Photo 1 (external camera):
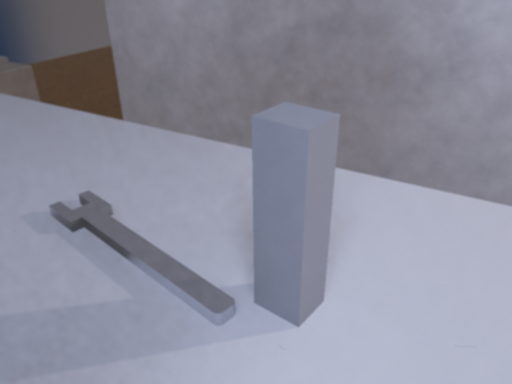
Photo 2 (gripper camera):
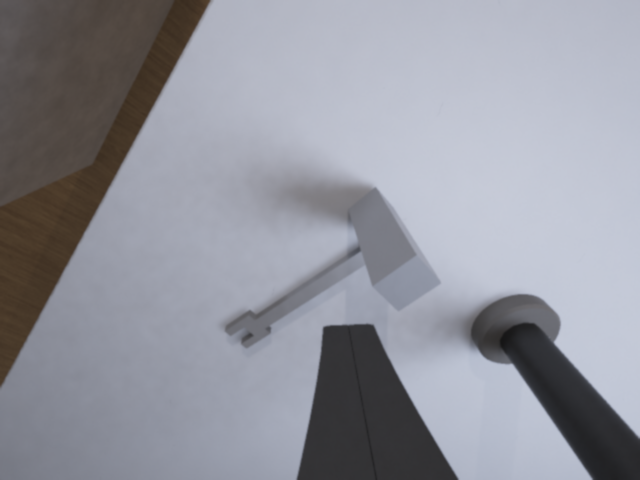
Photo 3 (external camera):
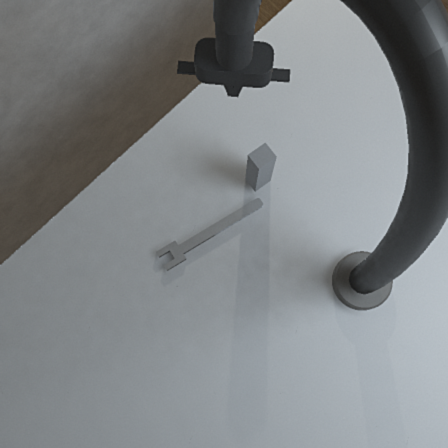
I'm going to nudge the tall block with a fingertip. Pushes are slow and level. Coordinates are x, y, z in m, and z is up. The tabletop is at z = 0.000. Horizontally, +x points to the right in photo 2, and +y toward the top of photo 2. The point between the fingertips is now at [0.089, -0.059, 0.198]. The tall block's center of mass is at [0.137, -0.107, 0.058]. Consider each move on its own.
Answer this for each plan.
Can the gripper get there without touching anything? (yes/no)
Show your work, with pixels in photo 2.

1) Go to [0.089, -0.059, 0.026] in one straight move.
Path of the gripper's tip: [347, 329] to [319, 163]
Height above the table: 0.198 m to 0.026 m
Nothing is in the way.
Answer: yes

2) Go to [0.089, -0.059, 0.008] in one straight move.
Path of the gripper's tip: [347, 329] to [318, 157]
Height above the table: 0.198 m to 0.008 m
Nothing is in the way.
Answer: yes

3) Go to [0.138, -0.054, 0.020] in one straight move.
Path of the gripper's tip: [347, 329] to [382, 153]
Height above the table: 0.198 m to 0.020 m
Nothing is in the way.
Answer: yes
